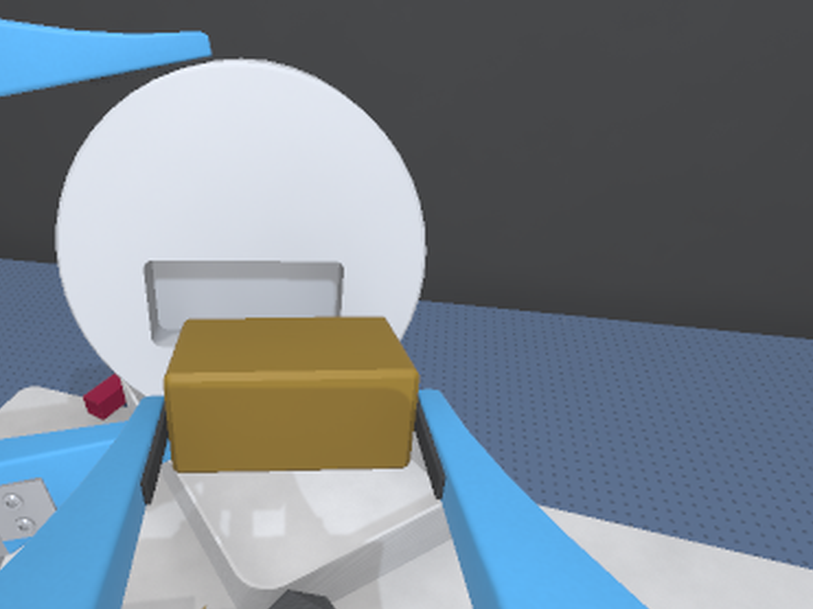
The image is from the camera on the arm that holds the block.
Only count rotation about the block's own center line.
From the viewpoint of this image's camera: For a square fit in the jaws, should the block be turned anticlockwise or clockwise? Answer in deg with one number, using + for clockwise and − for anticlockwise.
-1.3

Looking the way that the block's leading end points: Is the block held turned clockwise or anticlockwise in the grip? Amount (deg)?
1.3° clockwise

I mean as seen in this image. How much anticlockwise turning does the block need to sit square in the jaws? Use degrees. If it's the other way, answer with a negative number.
1.3
